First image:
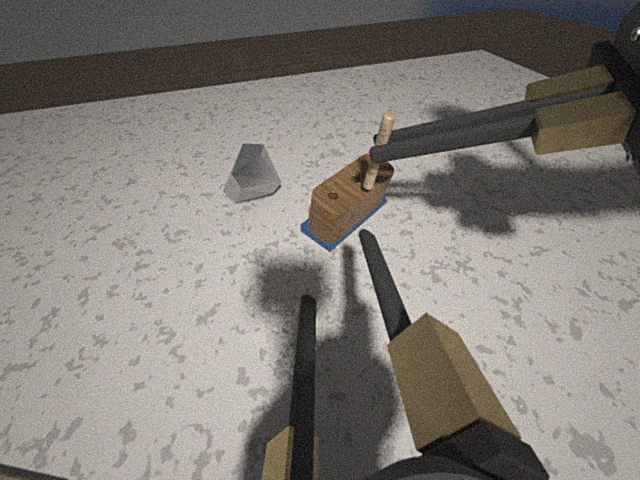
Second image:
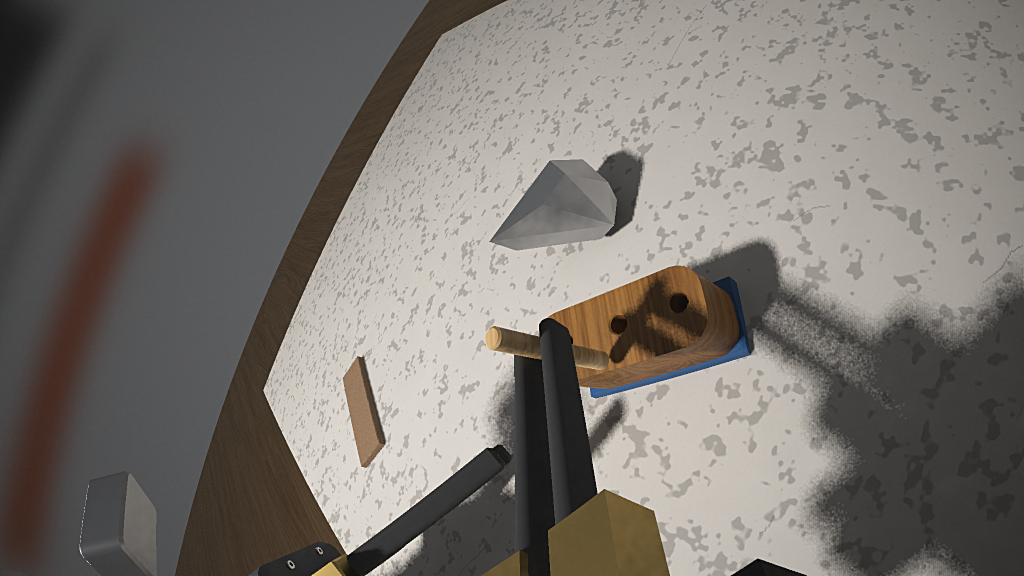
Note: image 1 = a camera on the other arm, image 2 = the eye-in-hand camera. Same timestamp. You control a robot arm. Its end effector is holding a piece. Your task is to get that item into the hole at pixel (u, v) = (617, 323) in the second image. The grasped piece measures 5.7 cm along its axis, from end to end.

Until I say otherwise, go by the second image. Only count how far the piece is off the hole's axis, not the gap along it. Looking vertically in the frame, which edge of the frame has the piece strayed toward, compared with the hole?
The bottom edge
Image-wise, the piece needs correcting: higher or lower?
Higher
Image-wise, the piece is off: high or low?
Low
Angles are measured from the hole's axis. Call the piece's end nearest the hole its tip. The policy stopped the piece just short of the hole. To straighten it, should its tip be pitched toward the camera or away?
Its tip should be pitched away from the camera.
